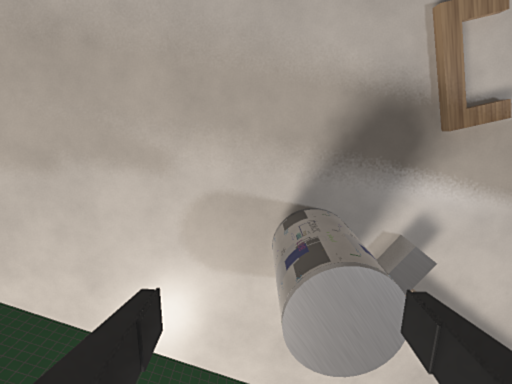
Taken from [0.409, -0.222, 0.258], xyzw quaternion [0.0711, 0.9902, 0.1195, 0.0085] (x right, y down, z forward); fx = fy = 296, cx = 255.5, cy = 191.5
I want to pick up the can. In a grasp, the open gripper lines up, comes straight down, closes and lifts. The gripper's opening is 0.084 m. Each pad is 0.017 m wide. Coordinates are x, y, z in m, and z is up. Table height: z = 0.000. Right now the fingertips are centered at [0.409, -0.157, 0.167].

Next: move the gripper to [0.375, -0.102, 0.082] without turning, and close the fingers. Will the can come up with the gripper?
Yes.

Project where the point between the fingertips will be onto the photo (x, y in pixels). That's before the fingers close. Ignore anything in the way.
[330, 296]

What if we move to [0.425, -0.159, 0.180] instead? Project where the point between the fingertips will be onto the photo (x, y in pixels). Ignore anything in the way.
[231, 338]

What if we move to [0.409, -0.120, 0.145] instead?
[288, 350]

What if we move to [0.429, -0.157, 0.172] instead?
[225, 325]

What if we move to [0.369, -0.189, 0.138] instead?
[362, 188]

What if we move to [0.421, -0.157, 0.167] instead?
[248, 314]

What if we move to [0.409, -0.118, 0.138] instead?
[287, 341]
